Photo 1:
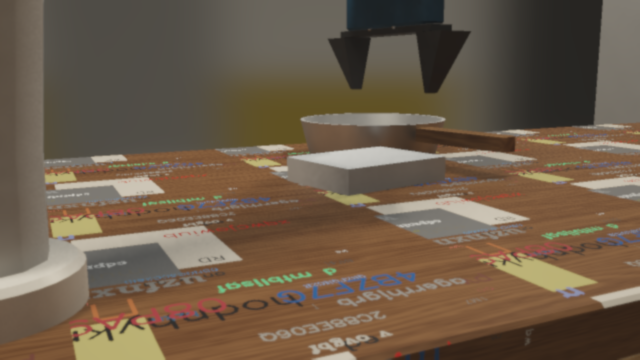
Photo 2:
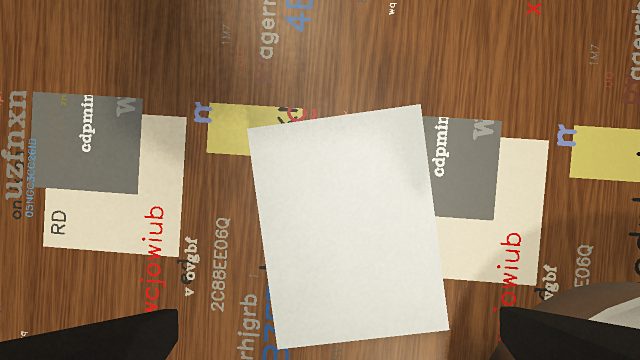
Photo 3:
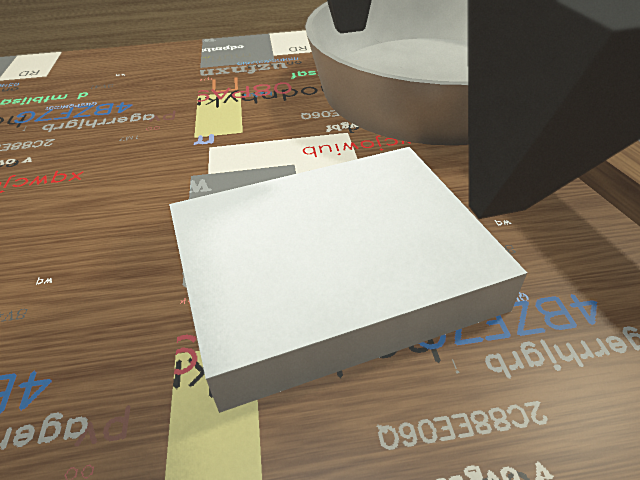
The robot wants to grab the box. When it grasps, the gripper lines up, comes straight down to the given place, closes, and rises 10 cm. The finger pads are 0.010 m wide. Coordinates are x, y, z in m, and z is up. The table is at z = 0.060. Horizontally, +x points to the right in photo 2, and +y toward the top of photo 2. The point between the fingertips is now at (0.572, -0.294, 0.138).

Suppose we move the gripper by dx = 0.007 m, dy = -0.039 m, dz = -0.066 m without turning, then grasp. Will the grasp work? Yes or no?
No

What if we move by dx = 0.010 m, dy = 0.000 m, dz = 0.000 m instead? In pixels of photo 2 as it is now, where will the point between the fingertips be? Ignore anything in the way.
(367, 323)

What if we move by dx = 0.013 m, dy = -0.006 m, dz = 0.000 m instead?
(378, 340)
